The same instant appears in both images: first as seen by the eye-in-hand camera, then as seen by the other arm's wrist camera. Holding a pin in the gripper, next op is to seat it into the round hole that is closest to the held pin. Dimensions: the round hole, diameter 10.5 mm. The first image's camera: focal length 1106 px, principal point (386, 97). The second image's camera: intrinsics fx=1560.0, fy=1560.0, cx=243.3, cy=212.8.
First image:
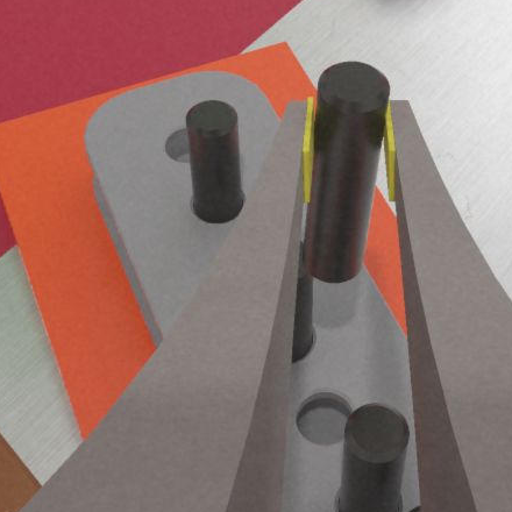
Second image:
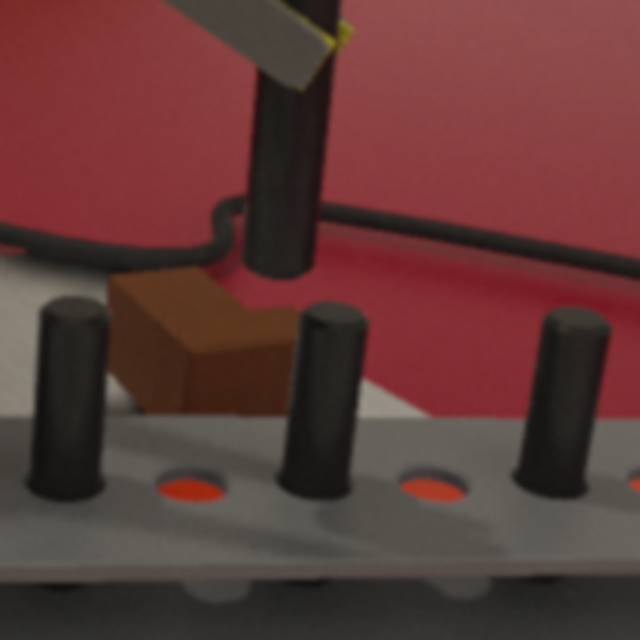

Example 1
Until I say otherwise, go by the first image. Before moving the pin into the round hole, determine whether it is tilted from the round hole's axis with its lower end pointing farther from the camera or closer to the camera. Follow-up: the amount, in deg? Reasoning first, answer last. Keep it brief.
If it were straight, the pin would be seen about 36° from end-on
It's seen about 36° from end-on
Its back end leans 36 - 36 = 0°
Answer: 0°

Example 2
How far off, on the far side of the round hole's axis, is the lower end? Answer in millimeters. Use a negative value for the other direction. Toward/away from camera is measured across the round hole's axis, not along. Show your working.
The first image: lower end at (332, 261), round hole at (324, 416)
The second image: lower end at (276, 268), round hole at (191, 481)
Let g be the gap along the axis, d the offset away from the first image's camera, and s the offset to the right in the first image
s ≈ 0.2 mm
In the first image it looks 24.3 mm out along the axis: 0.47 g + 0.88 d = 24.3
In the second image it looks 28.9 mm out along the axis: 0.88 g - 0.14 d - 0.46 s = 28.9
Solving: g = 34.4 mm, d = 9.2 mm
Answer: 9.2

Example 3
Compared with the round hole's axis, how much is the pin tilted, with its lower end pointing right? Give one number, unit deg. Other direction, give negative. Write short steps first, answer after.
Lower end at (332, 261)
30 mm back along its center line: (347, 138)
If it were straight, that would be at (338, 138)
The difference has a component of 9.5 px right
At about 6.94 px/mm, that's 9.5 / 6.94 = 1.4 mm
Its back end leans asin(1.4 / 30) = 3° that way, so its lower end points left
Answer: -3

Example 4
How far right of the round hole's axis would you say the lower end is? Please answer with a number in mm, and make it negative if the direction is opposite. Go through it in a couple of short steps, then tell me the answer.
Lower end at (332, 261), round hole at (324, 416)
Gap along the axis ≈ 34.5 mm
Pushed straight in, it lands at (327, 371)
Its miss has a component of 1.0 px right
Scale that way ≈ 5.47 px/mm
Offset = 1.0 / 5.47 = 0.2 mm
Answer: 0.2

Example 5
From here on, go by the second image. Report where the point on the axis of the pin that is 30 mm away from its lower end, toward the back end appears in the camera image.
(297, 51)

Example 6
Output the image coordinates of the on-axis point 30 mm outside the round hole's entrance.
(209, 286)

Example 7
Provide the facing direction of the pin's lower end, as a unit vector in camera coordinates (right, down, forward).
[-0.08, 0.93, 0.36]

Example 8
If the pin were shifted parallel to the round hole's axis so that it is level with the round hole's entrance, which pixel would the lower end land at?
(252, 496)

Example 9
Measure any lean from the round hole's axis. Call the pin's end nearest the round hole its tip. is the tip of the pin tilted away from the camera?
yes

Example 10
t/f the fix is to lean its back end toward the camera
false

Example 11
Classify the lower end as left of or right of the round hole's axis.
right

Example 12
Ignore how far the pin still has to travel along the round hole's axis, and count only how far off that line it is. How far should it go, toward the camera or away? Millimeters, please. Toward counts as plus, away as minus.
-2.6 mm

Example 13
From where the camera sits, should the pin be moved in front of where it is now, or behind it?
behind
